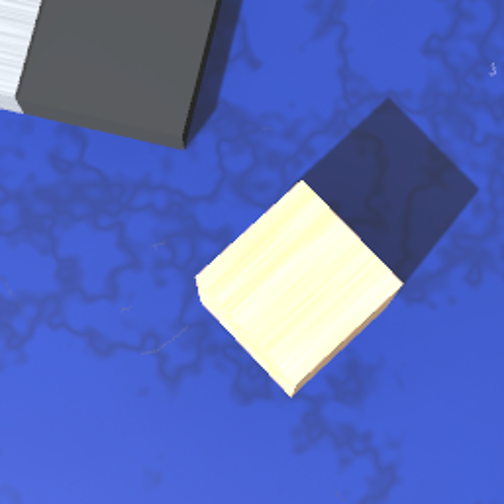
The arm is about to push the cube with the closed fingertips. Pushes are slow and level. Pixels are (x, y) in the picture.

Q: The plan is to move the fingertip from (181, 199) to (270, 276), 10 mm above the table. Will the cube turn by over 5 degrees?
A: No.
